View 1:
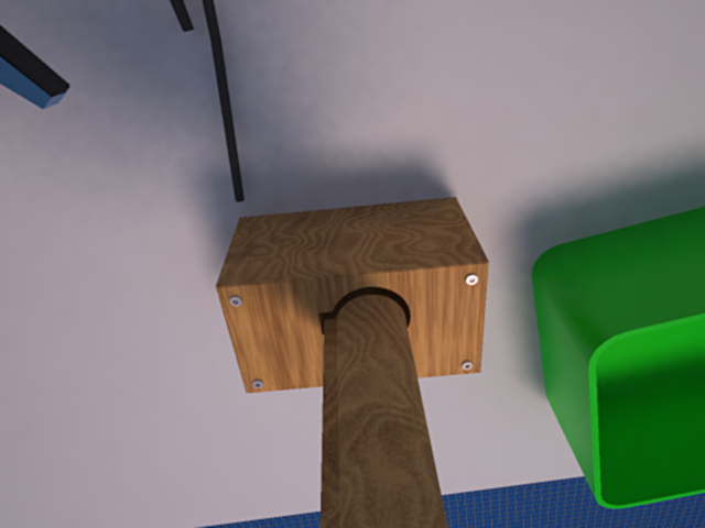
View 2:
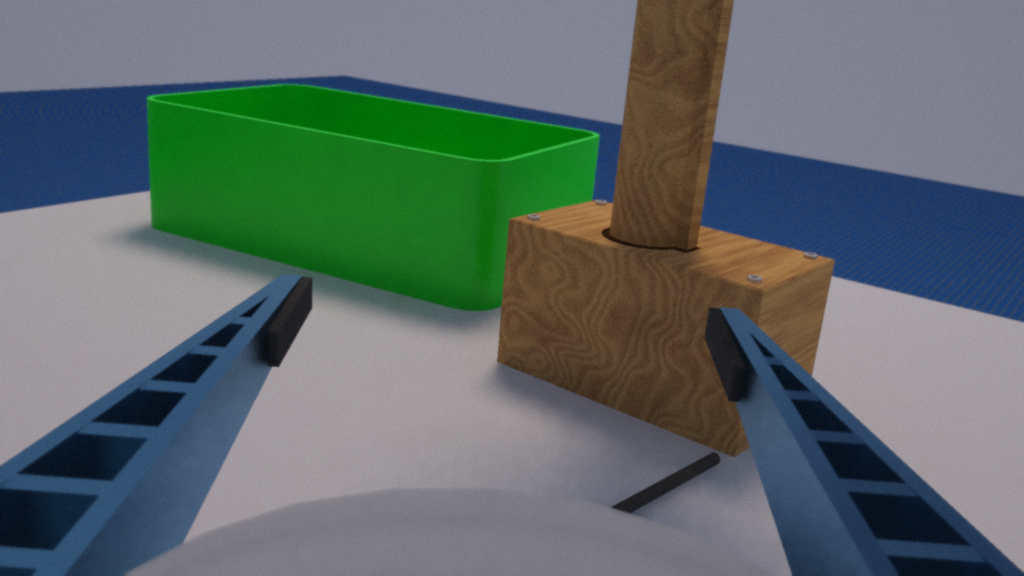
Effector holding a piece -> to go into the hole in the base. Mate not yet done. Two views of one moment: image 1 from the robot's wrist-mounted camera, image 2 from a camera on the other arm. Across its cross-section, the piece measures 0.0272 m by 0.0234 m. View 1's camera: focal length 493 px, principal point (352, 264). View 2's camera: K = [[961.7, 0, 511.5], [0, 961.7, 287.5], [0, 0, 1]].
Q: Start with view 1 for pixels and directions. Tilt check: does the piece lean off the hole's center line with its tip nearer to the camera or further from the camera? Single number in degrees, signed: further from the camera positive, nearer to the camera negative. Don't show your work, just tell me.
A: 0
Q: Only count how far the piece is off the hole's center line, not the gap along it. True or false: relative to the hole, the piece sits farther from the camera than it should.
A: True
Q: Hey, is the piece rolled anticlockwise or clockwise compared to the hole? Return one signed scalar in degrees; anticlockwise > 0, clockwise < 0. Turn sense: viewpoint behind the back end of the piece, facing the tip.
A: 0
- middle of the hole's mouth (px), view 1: (371, 319)
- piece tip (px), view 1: (370, 322)
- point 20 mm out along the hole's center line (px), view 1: (375, 360)
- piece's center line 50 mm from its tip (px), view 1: (384, 448)
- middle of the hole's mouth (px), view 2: (644, 237)
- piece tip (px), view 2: (647, 236)
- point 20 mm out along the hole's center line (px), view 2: (653, 172)
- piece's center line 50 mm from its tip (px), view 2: (669, 70)
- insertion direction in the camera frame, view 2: [-0.08, 0.95, 0.31]
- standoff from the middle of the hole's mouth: 0.2 mm
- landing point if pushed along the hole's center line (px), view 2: (647, 236)
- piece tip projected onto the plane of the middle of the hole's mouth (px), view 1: (370, 322)
